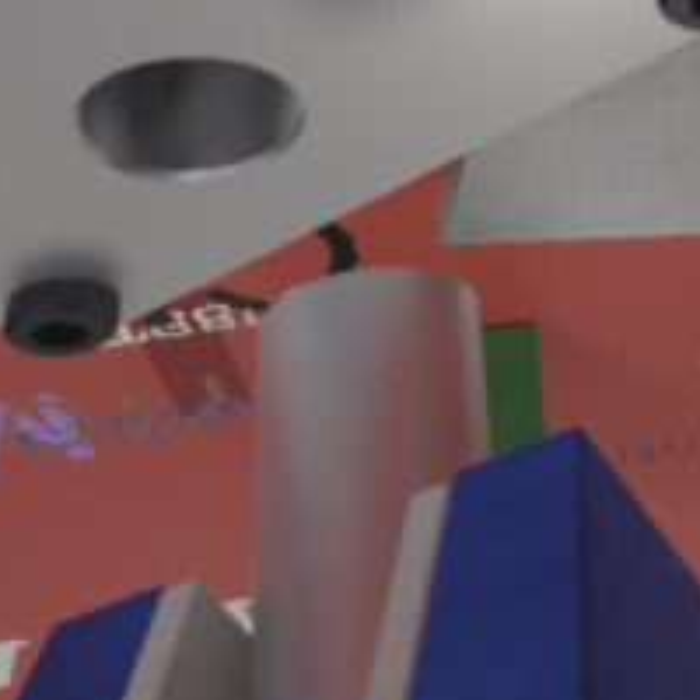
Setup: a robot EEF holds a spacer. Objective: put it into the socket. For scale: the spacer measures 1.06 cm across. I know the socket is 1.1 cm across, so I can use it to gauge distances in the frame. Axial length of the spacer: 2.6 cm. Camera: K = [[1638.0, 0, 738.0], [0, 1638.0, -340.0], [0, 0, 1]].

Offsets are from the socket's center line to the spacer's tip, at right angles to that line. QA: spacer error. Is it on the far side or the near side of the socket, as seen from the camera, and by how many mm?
Far side, 1 mm
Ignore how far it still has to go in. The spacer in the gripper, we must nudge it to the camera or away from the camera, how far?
To the camera, 1 mm.
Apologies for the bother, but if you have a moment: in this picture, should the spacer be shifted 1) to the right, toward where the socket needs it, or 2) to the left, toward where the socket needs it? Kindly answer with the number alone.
2
